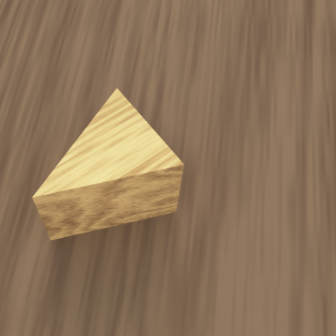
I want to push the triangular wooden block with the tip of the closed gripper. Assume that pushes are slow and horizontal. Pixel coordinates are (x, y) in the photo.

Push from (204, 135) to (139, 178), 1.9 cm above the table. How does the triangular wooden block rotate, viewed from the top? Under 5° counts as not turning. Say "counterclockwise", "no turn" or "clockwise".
clockwise
